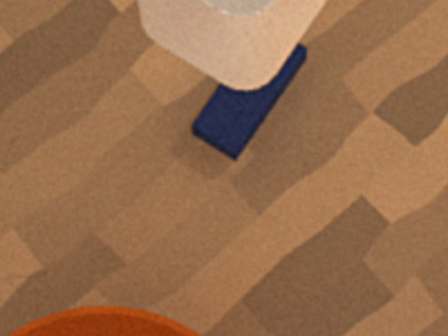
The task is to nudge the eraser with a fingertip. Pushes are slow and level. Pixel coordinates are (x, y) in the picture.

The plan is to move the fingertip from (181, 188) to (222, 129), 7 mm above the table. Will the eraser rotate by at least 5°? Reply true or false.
false
